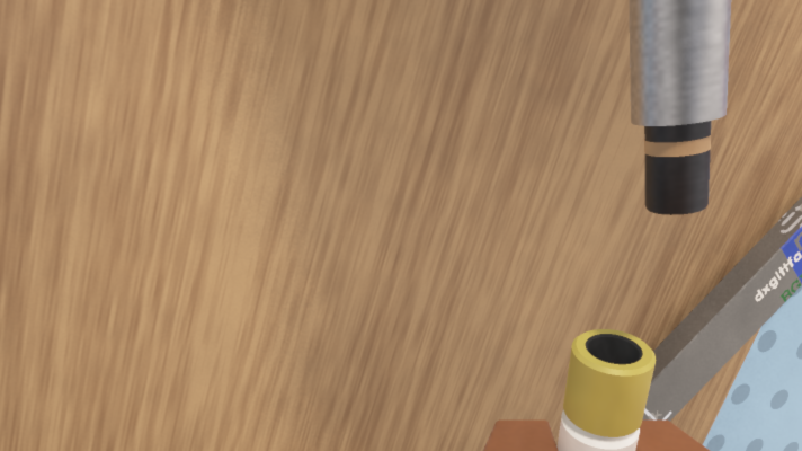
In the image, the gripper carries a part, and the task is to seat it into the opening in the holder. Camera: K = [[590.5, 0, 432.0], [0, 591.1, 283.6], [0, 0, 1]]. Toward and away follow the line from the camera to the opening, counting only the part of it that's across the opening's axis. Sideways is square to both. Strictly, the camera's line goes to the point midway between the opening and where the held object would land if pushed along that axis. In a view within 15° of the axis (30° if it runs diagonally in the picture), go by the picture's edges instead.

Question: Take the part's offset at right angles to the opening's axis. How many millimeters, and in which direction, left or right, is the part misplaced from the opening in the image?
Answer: 2.9 mm, right
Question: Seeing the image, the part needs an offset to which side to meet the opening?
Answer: The left
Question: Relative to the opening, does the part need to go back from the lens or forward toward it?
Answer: Back from the lens, 4.3 mm.
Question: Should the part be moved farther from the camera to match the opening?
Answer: Yes
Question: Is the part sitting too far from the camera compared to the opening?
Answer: No
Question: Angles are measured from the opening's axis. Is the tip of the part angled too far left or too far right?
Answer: Too far right
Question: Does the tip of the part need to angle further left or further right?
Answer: Further left
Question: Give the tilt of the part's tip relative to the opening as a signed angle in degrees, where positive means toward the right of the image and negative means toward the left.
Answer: +10°
